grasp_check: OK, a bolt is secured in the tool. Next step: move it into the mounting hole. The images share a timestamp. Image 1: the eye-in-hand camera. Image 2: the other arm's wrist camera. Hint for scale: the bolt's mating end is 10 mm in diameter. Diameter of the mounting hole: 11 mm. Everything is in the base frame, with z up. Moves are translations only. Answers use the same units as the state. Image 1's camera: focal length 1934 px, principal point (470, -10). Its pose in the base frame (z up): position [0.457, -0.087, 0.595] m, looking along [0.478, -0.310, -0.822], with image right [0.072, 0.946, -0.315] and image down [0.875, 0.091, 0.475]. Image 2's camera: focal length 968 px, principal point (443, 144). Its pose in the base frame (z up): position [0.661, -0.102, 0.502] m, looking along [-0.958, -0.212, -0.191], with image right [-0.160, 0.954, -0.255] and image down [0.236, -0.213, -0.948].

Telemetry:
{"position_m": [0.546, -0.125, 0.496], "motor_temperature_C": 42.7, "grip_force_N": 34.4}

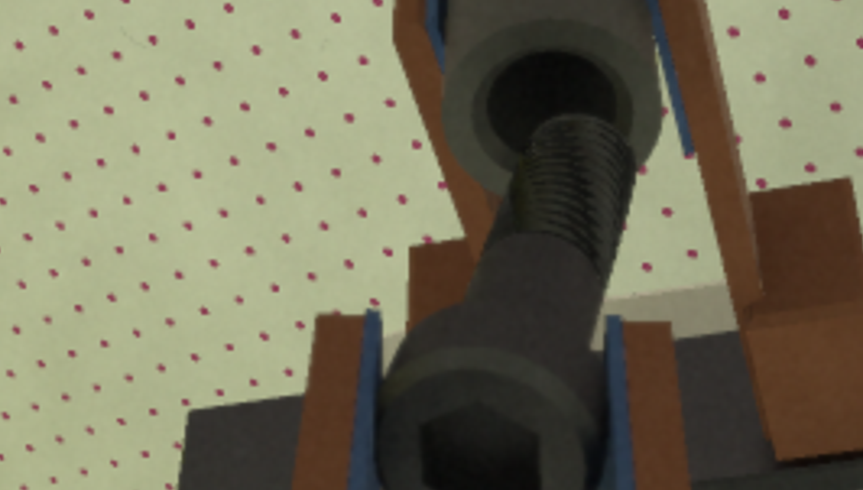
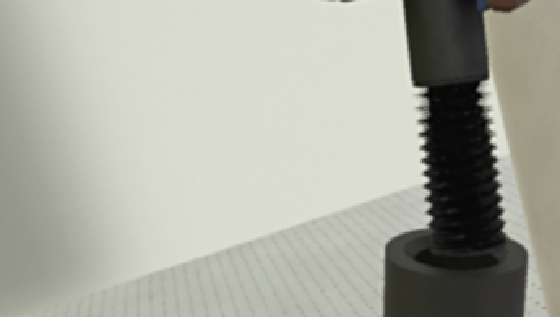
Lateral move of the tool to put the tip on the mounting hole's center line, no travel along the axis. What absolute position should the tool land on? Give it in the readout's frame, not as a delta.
[0.542, -0.127, 0.497]
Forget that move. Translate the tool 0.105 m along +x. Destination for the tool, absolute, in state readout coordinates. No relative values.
[0.651, -0.125, 0.496]
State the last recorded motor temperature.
42.7 C
